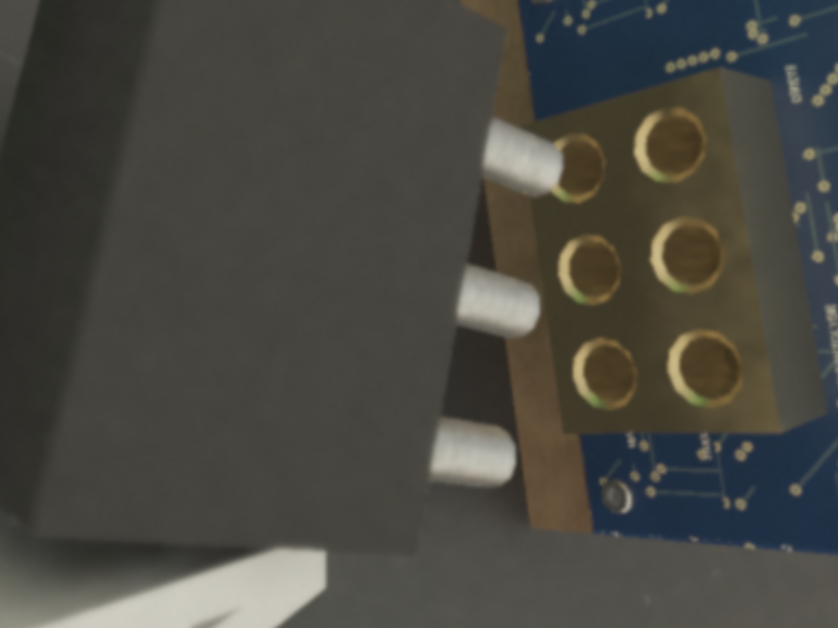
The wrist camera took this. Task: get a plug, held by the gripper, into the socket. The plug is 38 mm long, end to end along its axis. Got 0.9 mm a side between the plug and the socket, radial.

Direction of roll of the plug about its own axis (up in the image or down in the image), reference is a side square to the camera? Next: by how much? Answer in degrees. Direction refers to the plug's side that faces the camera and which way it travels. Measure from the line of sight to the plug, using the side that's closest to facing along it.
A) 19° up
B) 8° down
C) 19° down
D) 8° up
D

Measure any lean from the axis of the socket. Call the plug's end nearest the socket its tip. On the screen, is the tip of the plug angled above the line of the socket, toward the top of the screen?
No

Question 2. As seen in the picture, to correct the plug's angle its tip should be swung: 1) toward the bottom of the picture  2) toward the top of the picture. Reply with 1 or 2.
2

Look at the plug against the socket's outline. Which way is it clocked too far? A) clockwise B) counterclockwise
A

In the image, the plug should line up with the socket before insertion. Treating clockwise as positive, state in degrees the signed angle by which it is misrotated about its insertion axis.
+9°

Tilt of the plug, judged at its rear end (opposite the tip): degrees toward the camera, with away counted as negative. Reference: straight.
-6°

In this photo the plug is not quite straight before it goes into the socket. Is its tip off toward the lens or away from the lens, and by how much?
Toward the lens, 6°
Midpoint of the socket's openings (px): [636, 262]
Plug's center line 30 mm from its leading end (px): [154, 220]
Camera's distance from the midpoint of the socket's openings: 10.6 cm
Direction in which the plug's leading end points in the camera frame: [0.78, 0.25, 0.57]

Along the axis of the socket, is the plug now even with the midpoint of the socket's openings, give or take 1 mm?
No
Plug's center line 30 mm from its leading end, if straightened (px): [172, 335]
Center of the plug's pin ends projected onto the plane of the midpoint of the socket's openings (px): [640, 288]
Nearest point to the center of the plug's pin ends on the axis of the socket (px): [462, 273]
